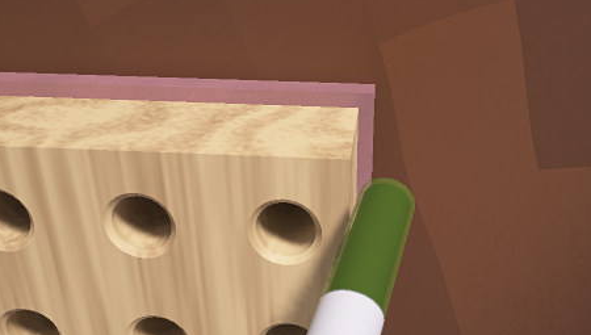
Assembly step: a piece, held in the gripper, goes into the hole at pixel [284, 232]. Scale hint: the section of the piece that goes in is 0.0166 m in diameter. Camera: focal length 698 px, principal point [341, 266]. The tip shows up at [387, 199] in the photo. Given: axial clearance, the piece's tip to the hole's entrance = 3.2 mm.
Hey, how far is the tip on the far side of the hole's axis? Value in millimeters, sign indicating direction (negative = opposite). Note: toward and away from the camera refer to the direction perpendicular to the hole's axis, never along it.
-19
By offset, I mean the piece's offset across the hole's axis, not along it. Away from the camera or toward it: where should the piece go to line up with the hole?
Away from it
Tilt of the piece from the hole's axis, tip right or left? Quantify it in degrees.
8 deg right
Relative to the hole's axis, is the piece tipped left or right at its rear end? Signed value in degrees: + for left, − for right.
8
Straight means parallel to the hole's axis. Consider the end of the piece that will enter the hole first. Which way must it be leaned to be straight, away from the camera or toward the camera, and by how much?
Away from the camera, 15°
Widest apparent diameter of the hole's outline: 62 px
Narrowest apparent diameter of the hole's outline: 53 px
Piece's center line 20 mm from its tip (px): [372, 244]
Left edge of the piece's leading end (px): [362, 192]
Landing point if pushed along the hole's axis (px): [387, 194]
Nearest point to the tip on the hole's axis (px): [283, 238]
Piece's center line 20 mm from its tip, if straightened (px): [386, 232]
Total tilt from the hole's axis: 16 deg
